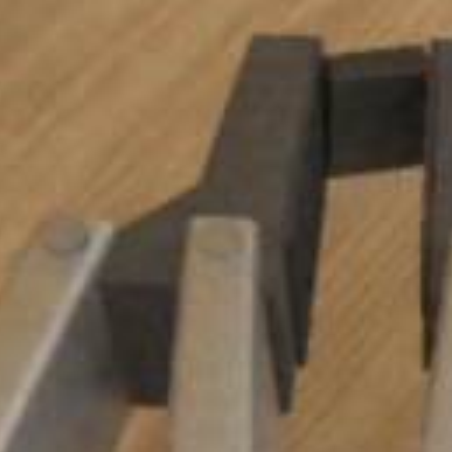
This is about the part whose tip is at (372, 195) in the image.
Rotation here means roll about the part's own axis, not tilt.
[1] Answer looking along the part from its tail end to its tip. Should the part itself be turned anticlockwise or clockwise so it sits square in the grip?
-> Clockwise
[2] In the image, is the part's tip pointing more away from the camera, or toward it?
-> Away
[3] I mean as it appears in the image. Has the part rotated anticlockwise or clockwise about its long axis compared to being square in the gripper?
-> Anticlockwise
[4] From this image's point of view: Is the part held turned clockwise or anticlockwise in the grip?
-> Anticlockwise
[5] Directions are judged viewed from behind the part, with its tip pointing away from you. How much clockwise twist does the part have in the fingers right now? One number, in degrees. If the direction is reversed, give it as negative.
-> -16
